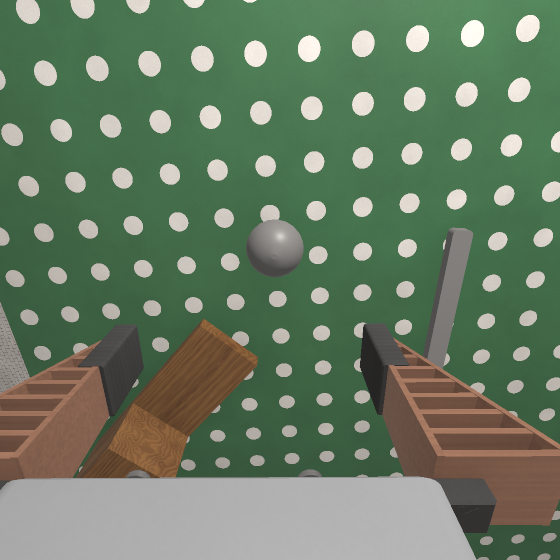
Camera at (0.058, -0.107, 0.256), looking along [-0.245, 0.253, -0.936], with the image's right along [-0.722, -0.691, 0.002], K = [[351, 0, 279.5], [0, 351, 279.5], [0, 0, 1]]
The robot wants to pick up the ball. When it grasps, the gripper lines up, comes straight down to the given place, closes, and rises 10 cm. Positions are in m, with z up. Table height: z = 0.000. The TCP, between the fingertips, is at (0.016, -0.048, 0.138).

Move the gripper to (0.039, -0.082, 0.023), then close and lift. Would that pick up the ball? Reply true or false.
false

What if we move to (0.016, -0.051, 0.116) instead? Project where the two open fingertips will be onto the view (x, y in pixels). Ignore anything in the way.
(163, 316) and (355, 315)

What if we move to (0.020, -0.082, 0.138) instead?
(187, 280) and (424, 279)
